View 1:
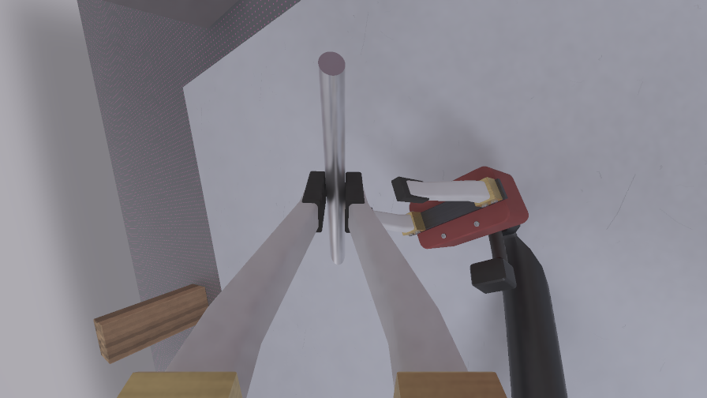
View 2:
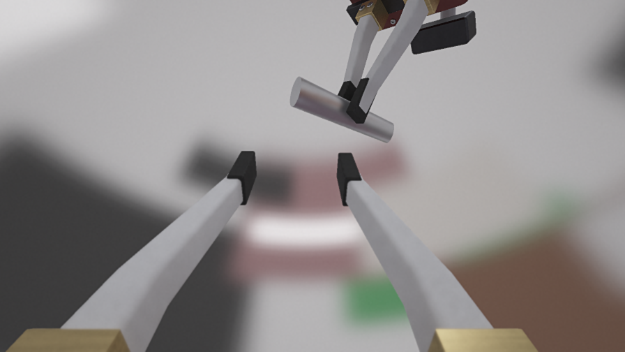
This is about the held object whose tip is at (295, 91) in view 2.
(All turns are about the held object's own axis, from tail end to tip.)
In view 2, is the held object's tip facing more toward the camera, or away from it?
toward
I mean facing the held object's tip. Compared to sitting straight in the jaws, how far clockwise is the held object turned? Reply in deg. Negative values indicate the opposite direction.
6
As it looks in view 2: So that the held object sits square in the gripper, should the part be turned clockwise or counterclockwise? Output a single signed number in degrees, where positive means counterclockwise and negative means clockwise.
6
